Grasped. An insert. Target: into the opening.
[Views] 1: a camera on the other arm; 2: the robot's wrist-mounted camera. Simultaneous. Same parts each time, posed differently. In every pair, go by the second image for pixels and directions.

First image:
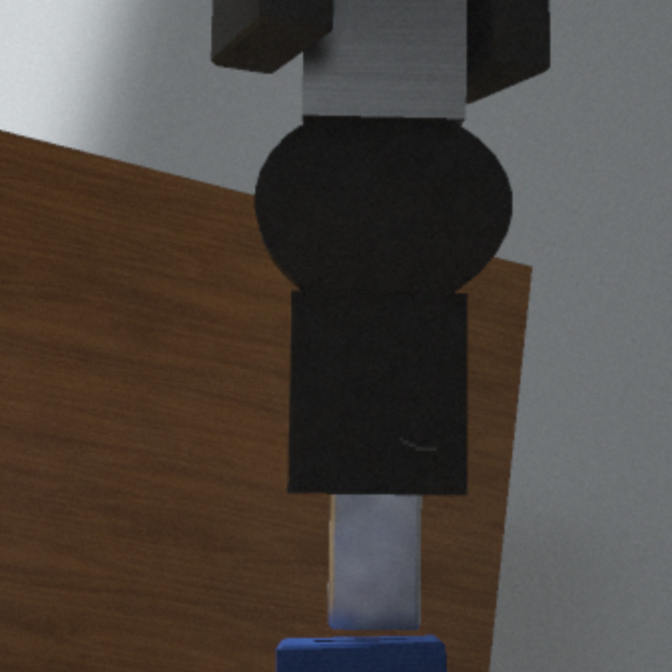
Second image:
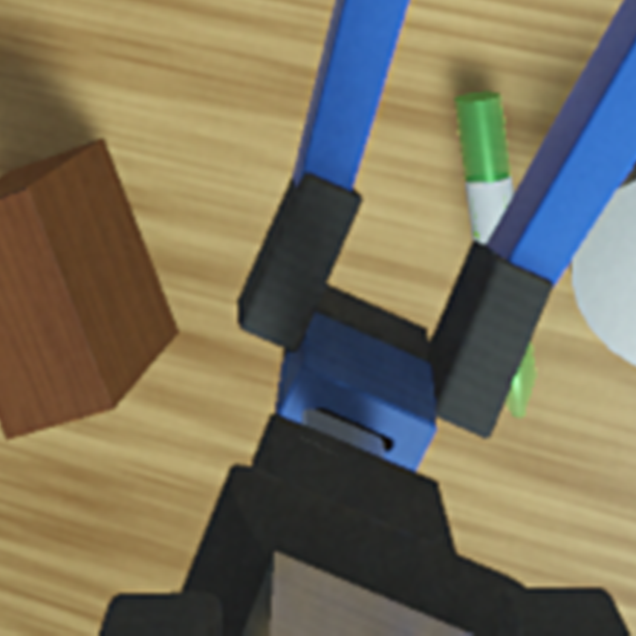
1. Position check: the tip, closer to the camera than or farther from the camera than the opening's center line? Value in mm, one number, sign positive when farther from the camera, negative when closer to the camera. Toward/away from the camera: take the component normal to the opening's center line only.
-0.7
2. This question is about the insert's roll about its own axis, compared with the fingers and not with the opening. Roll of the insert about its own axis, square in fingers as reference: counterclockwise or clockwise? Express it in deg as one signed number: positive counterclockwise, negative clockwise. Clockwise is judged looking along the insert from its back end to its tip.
-23
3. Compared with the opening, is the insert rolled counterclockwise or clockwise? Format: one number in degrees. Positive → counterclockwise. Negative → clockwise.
2
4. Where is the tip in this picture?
(341, 429)
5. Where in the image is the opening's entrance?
(354, 429)
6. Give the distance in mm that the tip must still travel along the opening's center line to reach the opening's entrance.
1.4 mm

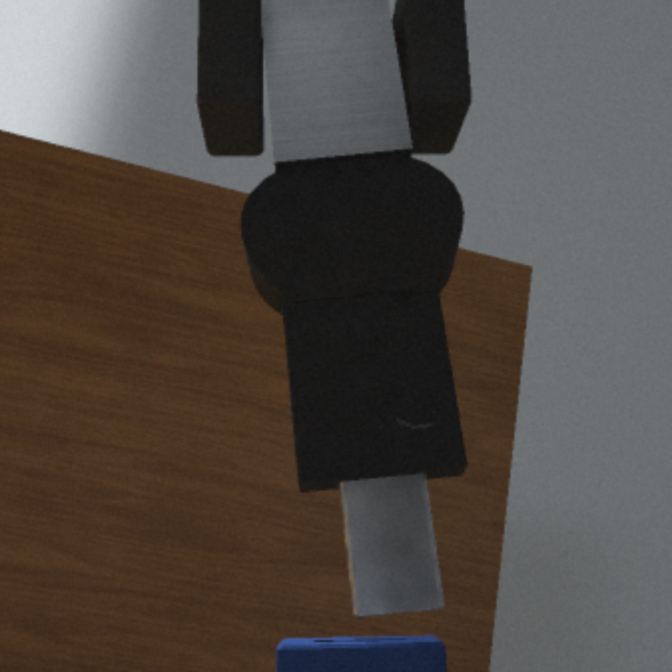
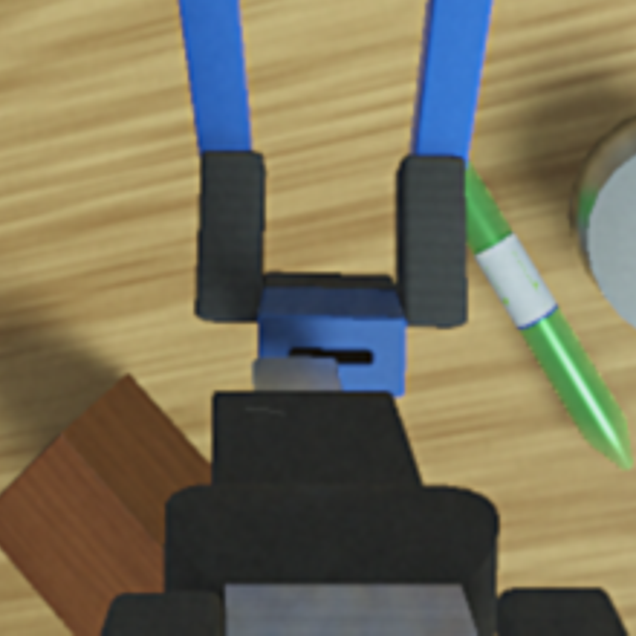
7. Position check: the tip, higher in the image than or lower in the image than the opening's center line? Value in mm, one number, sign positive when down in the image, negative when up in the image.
0.3
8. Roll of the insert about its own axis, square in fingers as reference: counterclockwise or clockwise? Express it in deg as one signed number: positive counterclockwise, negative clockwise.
-3
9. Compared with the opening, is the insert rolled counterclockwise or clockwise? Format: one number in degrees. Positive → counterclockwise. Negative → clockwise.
0
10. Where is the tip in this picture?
(293, 364)
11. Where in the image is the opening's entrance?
(331, 356)
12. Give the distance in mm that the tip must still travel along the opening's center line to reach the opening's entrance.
3.0 mm

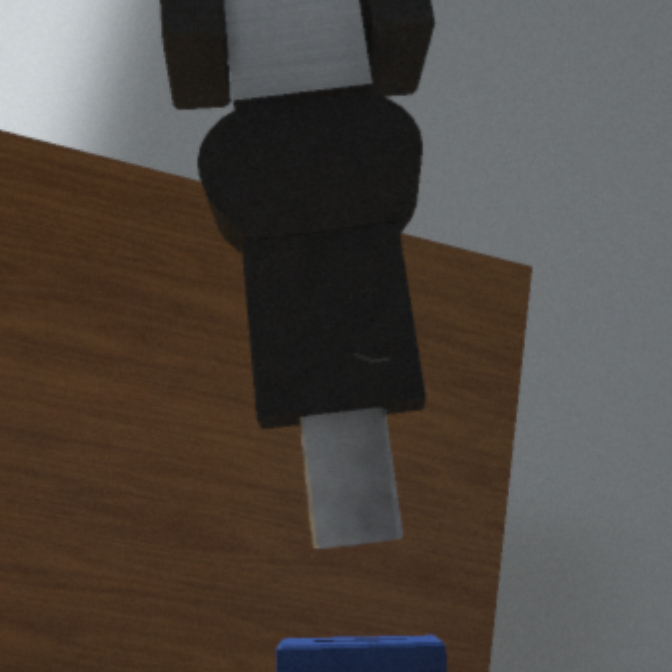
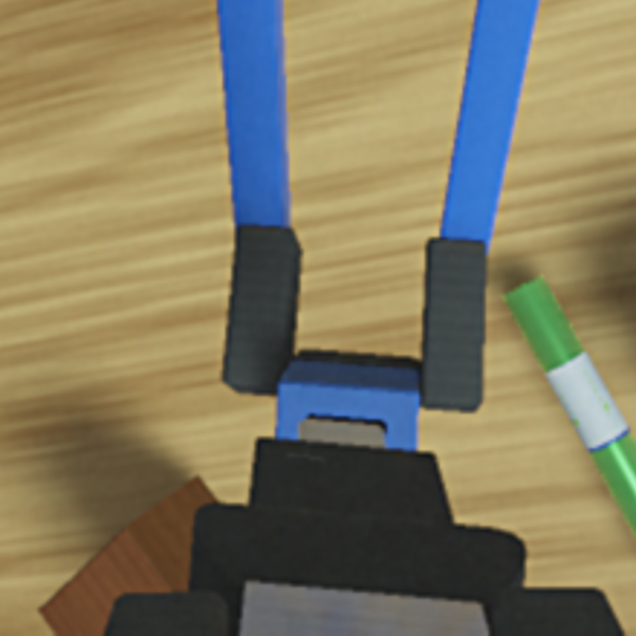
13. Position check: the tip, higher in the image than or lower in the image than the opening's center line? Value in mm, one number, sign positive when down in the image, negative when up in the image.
-1.8
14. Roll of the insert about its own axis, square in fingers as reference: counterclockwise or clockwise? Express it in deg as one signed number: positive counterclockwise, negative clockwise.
-6
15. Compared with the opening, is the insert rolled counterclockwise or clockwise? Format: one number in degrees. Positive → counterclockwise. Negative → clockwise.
-2
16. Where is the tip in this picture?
(340, 429)
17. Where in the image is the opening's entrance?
(346, 425)
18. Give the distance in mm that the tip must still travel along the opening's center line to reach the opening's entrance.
11.2 mm

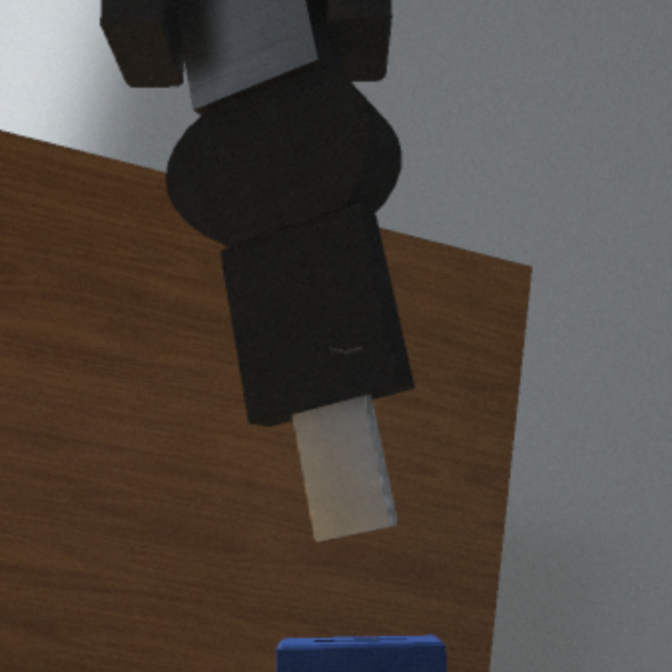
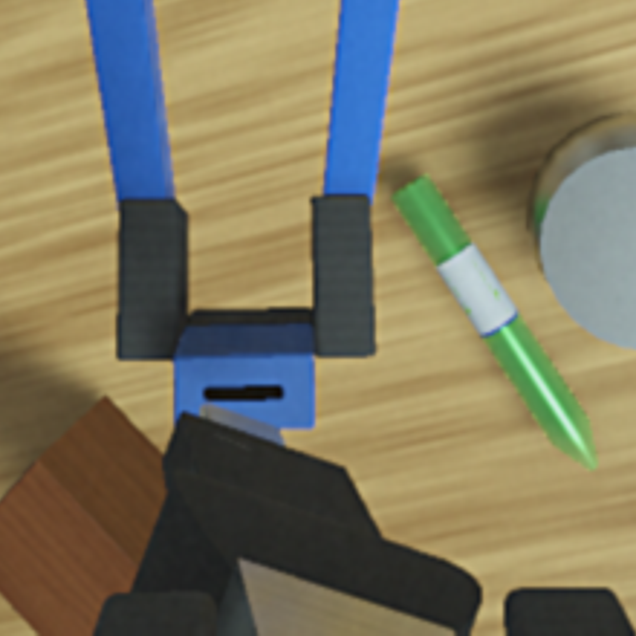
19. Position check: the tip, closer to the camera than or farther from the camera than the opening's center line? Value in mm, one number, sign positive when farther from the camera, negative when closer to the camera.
0.0
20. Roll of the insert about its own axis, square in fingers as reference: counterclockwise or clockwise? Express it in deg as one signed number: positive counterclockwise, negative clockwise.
-23
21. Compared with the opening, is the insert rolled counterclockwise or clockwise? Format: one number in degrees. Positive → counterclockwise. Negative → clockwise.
-23
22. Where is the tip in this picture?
(239, 421)
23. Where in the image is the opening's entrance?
(243, 393)
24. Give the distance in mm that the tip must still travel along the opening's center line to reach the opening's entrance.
12.4 mm
